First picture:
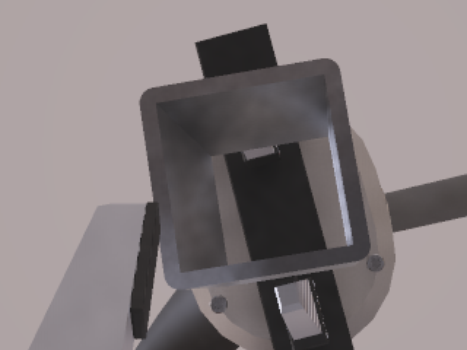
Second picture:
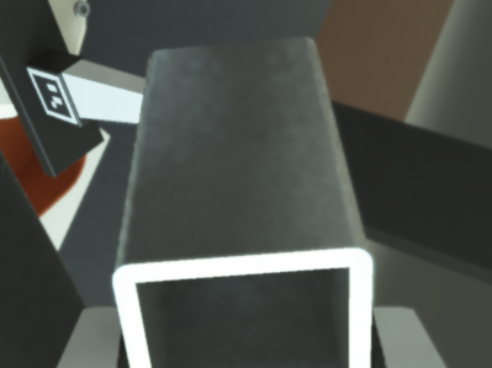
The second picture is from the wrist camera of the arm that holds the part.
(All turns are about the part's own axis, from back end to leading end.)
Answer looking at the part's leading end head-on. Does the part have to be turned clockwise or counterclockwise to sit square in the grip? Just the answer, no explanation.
counterclockwise
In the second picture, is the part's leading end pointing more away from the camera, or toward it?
away
